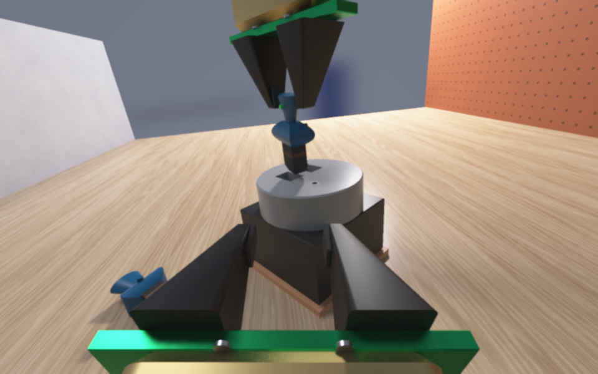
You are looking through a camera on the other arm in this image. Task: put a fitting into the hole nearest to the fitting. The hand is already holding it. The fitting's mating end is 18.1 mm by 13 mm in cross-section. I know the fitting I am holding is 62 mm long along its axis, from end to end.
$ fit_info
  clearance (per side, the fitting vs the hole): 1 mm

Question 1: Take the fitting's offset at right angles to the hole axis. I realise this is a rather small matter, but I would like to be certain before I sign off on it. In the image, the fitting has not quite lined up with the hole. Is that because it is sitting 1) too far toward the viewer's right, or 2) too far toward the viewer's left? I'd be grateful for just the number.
1

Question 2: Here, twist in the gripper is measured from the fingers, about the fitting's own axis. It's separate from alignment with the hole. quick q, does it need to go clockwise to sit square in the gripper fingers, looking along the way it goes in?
no

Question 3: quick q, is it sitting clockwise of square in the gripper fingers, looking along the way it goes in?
yes

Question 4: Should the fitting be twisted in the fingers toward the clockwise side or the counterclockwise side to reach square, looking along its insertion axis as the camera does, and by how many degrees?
the counterclockwise side, 17 degrees

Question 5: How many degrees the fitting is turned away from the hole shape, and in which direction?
17° clockwise
